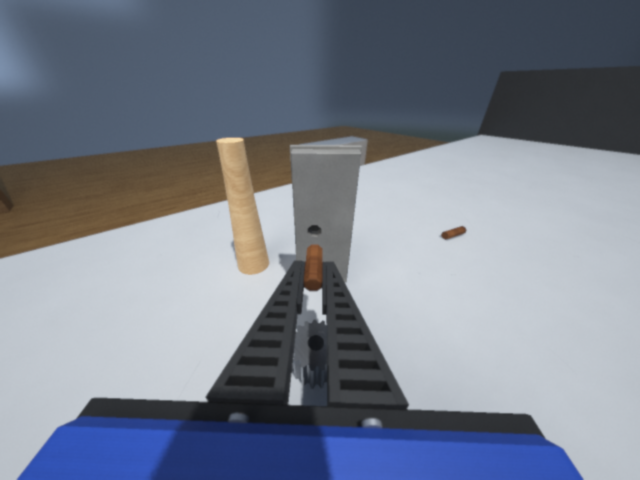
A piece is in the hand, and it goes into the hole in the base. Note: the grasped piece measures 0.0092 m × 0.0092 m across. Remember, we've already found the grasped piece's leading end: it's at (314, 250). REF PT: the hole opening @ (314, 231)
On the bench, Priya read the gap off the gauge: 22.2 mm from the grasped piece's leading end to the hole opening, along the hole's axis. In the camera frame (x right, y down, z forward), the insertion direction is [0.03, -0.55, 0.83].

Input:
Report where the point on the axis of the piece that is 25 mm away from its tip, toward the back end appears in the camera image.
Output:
(313, 279)
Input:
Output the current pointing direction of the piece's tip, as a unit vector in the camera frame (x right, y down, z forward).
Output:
[0.03, -0.55, 0.83]
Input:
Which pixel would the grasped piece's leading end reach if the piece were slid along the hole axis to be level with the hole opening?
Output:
(315, 230)
